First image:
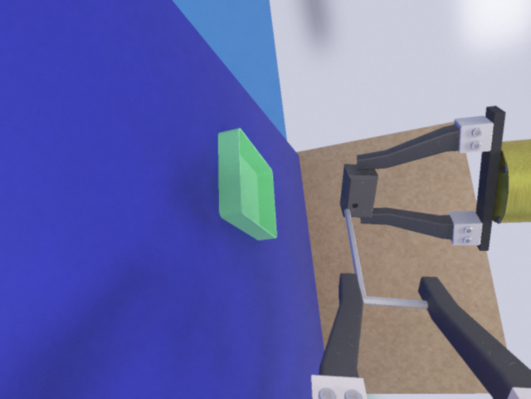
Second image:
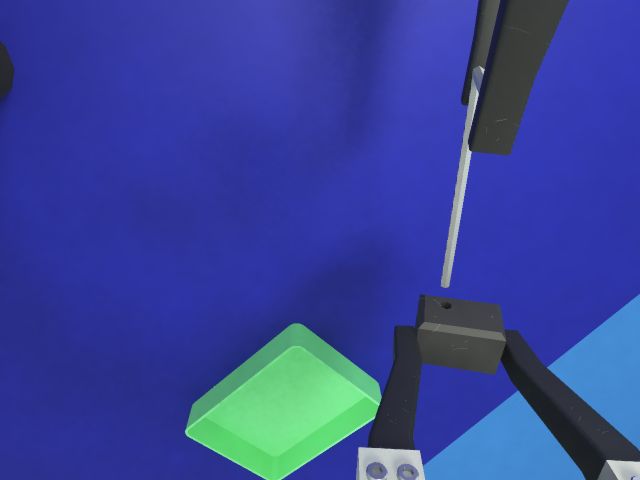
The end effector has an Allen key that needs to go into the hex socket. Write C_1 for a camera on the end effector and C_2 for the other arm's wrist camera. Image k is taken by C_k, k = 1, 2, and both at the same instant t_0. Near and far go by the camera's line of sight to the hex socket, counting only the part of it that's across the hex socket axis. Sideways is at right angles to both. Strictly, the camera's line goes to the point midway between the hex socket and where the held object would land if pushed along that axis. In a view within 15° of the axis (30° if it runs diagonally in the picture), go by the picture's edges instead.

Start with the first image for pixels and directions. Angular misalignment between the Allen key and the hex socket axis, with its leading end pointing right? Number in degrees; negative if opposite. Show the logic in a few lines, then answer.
Leading end at (347, 210)
50 mm back along its center line: (355, 257)
If it were straight, that would be at (359, 256)
The difference has a component of 4.5 px left
At about 1.86 px/mm, that's 4.5 / 1.86 = 2.4 mm
Its rear end leans asin(2.4 / 50) = 3° that way, so its leading end points right
Answer: 3

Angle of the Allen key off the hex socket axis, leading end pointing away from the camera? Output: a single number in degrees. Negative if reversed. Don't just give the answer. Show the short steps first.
If it were straight, the Allen key would be seen about 31° from end-on
It's seen about 31° from end-on
Its rear end leans 31 - 31 = 0°
Answer: 0

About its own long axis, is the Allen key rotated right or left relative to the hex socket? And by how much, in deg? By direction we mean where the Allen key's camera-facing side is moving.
Unclear from this view: probably between 5° left and 27° right. A closer look or another angle would help.
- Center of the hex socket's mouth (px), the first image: (355, 205)
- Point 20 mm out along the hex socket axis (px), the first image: (360, 220)
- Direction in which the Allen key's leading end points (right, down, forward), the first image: [0.11, -0.49, 0.87]
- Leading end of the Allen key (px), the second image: (444, 285)
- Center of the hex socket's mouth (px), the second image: (446, 305)
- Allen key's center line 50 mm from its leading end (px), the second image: (462, 171)
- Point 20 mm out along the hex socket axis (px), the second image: (454, 266)
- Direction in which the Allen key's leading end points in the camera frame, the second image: [0.03, 0.85, 0.53]
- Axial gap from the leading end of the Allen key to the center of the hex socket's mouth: 5.3 mm
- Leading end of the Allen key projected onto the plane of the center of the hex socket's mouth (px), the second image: (442, 295)
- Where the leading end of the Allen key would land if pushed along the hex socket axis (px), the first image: (345, 207)

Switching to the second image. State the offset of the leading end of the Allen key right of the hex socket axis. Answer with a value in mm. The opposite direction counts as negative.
-2.1

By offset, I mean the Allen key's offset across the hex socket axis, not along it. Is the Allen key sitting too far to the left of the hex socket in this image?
Yes

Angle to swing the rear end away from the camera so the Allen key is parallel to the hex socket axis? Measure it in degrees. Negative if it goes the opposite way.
-2

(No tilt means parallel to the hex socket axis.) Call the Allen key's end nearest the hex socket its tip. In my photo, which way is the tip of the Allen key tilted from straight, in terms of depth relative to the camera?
Toward the camera
